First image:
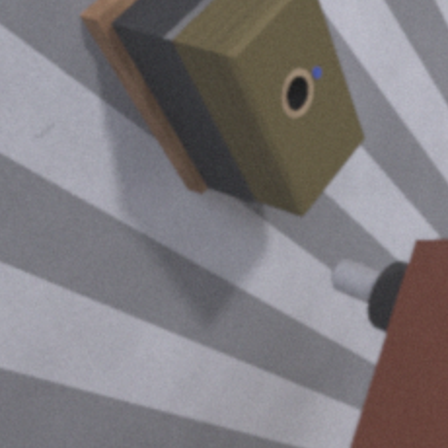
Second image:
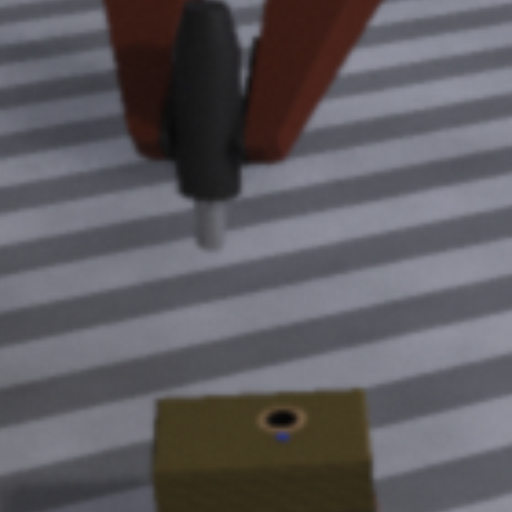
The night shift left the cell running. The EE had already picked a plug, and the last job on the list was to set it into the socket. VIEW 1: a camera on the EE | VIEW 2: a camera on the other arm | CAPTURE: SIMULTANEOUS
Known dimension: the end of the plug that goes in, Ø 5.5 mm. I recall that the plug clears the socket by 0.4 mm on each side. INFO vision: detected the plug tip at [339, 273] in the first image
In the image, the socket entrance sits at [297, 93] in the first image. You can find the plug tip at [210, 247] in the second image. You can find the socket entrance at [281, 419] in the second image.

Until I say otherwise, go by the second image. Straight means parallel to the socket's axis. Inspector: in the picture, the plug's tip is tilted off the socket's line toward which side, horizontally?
Left
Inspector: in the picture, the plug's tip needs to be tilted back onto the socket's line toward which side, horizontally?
Right
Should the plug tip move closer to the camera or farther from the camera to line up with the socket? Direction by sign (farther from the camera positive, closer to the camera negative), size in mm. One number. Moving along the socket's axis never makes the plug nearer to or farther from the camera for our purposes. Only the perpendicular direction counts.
-25.5
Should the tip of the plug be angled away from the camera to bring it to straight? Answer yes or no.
yes
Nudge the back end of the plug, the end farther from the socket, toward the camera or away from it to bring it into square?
Toward the camera
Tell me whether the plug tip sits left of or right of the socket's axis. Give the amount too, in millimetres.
Left, 10.3 mm
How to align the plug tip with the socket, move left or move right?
Right
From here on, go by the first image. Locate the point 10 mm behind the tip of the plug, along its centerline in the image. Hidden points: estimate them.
[386, 293]
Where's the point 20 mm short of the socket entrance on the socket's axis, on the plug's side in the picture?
[392, 120]
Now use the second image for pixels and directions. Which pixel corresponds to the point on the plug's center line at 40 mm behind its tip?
[206, 25]
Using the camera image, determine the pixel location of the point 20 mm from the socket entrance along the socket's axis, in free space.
[275, 322]
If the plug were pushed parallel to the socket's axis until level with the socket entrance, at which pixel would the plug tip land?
[220, 350]
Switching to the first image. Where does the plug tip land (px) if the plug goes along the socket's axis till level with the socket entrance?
[236, 235]
